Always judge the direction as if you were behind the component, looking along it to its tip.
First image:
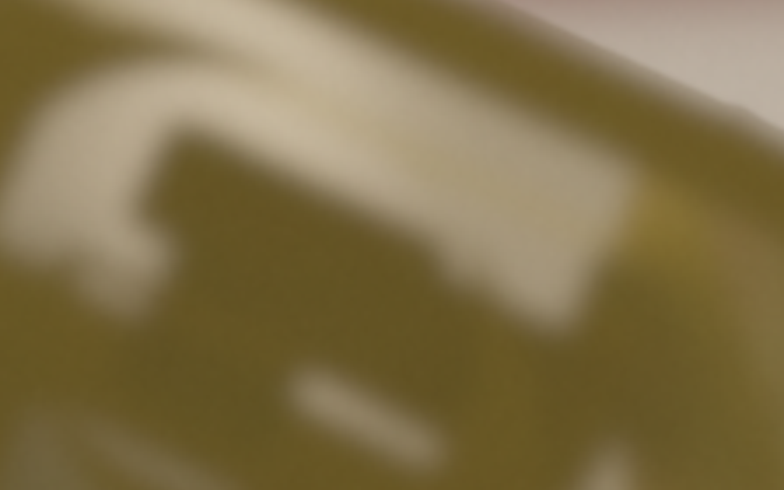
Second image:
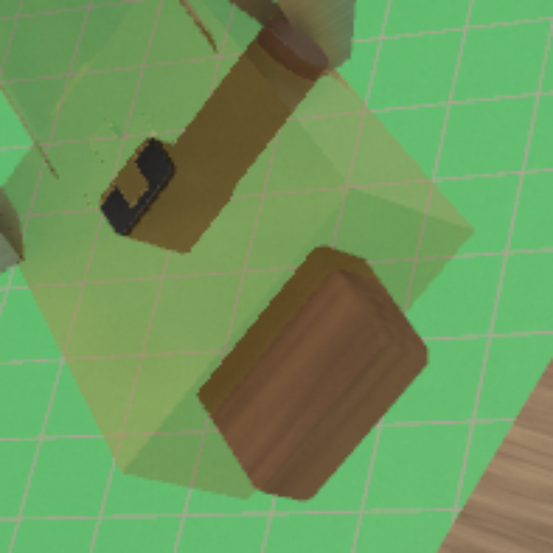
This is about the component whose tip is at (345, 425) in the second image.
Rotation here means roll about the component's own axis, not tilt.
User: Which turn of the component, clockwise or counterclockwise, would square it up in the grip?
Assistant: counterclockwise
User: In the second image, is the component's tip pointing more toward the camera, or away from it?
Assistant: toward
